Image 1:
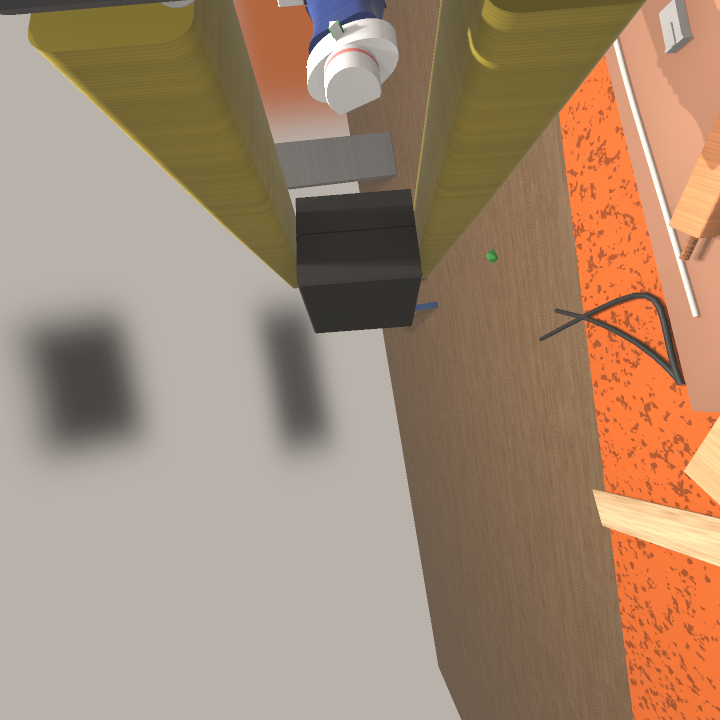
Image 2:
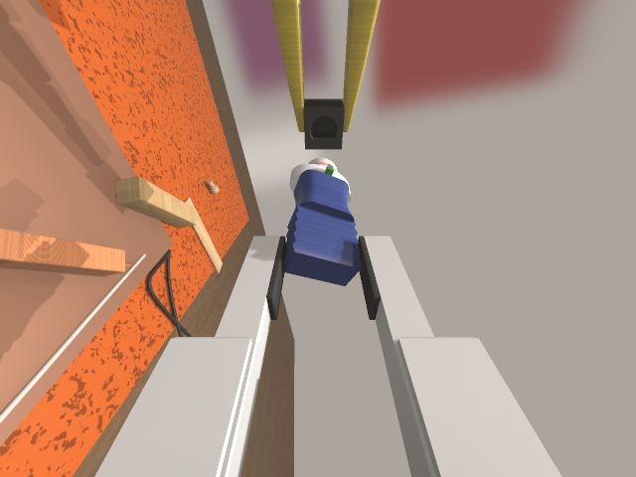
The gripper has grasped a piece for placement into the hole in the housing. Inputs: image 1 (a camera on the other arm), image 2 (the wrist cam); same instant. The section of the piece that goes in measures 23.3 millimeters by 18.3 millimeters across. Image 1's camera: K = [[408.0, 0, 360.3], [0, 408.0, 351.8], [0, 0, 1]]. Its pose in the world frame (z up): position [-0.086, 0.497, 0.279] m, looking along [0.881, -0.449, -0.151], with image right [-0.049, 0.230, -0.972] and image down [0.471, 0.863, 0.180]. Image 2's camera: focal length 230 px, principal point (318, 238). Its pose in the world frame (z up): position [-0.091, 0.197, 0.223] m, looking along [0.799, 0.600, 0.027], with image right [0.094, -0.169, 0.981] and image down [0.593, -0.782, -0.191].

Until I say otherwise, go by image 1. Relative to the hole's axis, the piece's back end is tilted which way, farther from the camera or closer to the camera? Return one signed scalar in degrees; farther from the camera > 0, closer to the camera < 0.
0.0
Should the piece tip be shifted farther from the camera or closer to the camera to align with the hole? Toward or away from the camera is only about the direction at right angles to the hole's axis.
closer
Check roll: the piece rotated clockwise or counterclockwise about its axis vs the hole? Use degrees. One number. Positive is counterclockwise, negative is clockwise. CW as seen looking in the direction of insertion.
-22.2
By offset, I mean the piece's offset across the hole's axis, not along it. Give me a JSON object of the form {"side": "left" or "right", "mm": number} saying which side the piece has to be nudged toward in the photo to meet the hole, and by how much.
{"side": "left", "mm": 3}
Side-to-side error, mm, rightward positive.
3 mm
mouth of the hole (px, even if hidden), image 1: (355, 229)
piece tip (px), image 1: (353, 93)
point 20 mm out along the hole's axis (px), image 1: (352, 183)
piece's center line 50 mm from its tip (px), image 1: (346, 14)
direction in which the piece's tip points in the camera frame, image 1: [0.07, 0.94, -0.35]
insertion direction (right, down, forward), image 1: [0.07, 0.94, -0.35]
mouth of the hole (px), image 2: (323, 130)
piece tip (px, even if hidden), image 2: (320, 172)
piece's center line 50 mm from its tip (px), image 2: (321, 219)
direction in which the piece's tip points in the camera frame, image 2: [0.00, -0.72, 0.70]
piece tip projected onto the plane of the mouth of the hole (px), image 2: (320, 133)
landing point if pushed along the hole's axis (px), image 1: (365, 233)
